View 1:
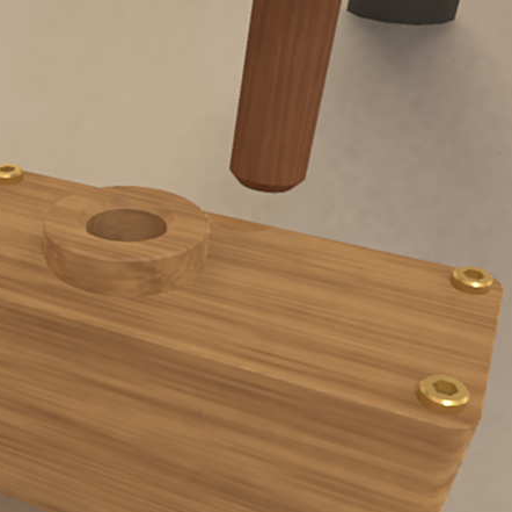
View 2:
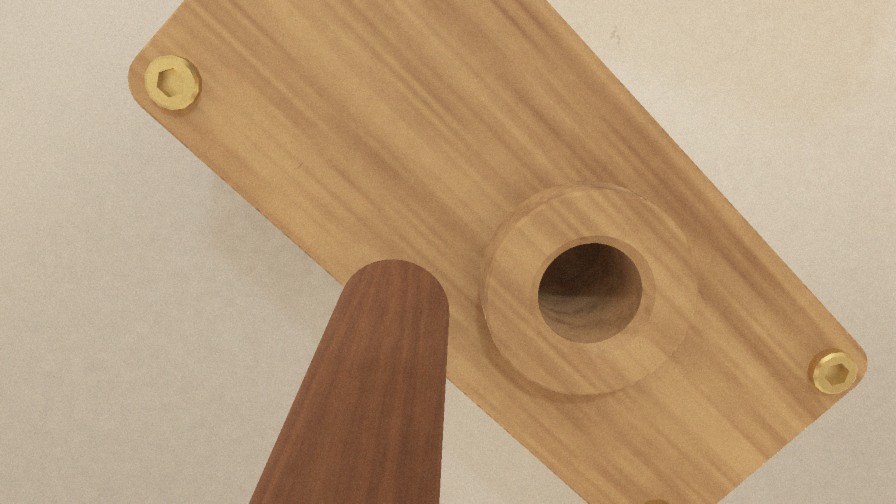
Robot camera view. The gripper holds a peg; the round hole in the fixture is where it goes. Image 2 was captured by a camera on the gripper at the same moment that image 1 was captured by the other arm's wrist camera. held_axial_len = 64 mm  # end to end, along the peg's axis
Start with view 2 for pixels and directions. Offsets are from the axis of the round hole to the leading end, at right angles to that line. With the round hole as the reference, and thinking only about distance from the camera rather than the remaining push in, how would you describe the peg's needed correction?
Further from the camera
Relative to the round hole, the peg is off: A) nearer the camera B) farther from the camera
A
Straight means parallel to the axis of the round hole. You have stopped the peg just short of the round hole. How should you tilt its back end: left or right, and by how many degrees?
Right, 5°
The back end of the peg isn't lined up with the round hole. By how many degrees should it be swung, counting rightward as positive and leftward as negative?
+5°
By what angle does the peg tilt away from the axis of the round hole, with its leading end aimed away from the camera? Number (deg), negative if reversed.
-1
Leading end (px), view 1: (265, 183)
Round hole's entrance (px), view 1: (126, 218)
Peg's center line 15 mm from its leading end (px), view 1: (280, 92)
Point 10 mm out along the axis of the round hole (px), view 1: (126, 160)
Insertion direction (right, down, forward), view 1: [-0.03, 0.76, 0.65]
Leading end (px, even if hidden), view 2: (395, 305)
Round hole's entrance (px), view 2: (592, 297)
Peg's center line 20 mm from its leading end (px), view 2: (377, 382)
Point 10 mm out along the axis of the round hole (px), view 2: (613, 324)
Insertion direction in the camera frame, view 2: [-0.05, -0.27, 0.96]
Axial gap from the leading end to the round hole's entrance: 3 mm
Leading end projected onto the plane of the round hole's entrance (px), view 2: (395, 296)
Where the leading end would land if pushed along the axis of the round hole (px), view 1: (262, 202)
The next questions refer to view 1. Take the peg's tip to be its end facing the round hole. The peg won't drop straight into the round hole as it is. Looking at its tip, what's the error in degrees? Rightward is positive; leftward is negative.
-3°
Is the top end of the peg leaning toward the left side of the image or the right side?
Right side
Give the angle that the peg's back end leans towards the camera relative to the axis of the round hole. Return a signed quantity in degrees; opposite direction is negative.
-5
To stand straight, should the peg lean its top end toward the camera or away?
toward
